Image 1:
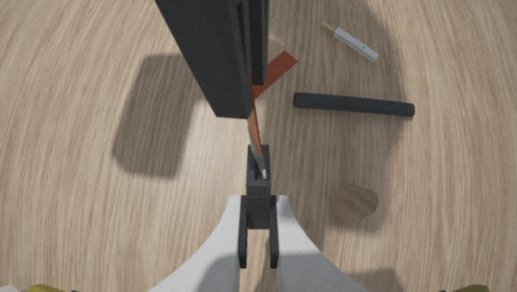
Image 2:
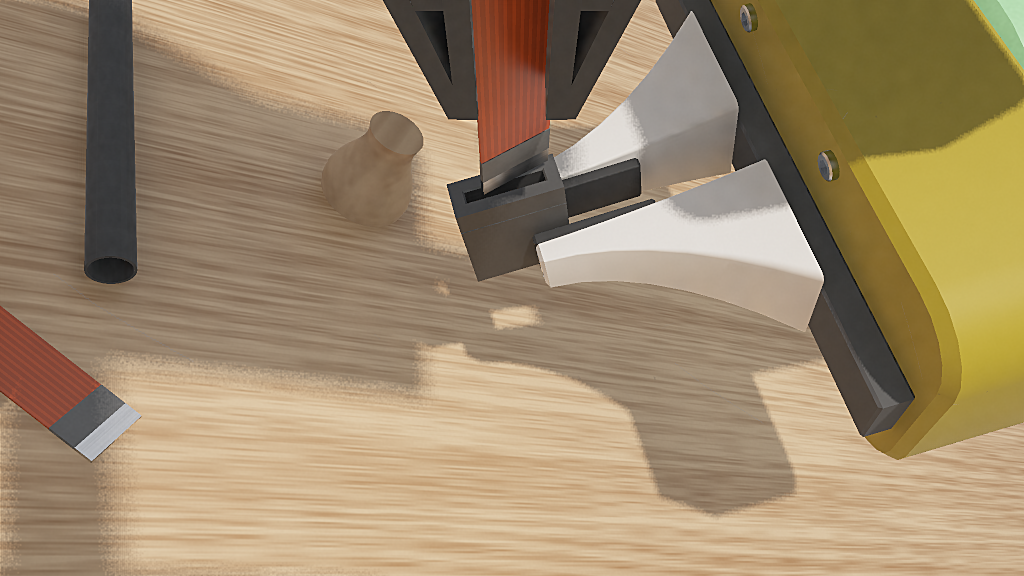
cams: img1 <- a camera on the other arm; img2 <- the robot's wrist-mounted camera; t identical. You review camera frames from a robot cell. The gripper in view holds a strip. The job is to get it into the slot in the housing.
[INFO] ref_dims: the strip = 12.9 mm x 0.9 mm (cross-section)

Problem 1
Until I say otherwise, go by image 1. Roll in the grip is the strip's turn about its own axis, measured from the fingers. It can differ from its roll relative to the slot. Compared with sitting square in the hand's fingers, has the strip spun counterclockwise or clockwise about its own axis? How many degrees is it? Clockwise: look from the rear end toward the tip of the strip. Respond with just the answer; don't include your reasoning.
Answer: counterclockwise, 32°

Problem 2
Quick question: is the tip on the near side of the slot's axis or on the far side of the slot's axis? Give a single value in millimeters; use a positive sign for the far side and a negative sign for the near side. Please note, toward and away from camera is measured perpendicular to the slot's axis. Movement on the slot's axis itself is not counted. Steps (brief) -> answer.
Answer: Image 1: tip at (258, 163), slot at (258, 163)
Image 2: tip at (514, 175), slot at (504, 185)
Let g be the gap along the axis, d the offset away from image 1's camera, and s the offset to the right in image 1
s ≈ 0.1 mm
In image 1 it looks 0.0 mm out along the axis: 0.74 g + 0.68 d = 0.0
In image 2 it looks 2.1 mm across the axis (right is positive): -1.0 d - 0.05 s = 2.1
Solving: g = 1.9 mm, d = -2.1 mm
Answer: -2.1

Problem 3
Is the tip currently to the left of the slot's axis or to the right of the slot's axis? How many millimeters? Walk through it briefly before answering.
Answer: Tip at (258, 163), slot at (258, 163)
Gap along the axis ≈ 2.0 mm
Pushed straight in, it lands at (258, 167)
Its miss has a component of 0.2 px right
Scale that way ≈ 3.15 px/mm
Offset = 0.2 / 3.15 = 0.1 mm
Answer: right, 0.1 mm

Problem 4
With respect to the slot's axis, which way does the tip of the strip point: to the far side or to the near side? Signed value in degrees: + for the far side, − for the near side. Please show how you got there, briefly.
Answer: Tip at (258, 163)
10 mm back along its center line: (254, 139)
If it were straight, that would be at (258, 137)
The difference has a component of 2.2 px to the near side
At about 2.12 px/mm, that's 2.2 / 2.12 = 1.0 mm
Its rear end leans asin(1.0 / 10) = 6° that way, so its tip points to the far side
Answer: 6

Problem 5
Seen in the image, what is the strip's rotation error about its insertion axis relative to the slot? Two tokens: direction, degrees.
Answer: anticlockwise 17

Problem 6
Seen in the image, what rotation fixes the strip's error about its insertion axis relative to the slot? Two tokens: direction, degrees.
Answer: clockwise 17

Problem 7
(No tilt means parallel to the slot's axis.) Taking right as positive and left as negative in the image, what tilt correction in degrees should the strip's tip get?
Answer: -6°

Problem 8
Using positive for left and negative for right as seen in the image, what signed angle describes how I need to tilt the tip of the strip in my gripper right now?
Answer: 6°
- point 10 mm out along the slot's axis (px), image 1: (258, 138)
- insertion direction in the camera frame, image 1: [0.00, 0.78, 0.63]
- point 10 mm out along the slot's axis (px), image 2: (496, 151)
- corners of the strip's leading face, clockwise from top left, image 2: (481, 190), (545, 156), (547, 160), (483, 194)
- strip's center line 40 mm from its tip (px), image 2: (515, 20)
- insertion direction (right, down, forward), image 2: [0.13, 0.45, 0.88]
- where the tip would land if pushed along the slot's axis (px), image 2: (516, 182)
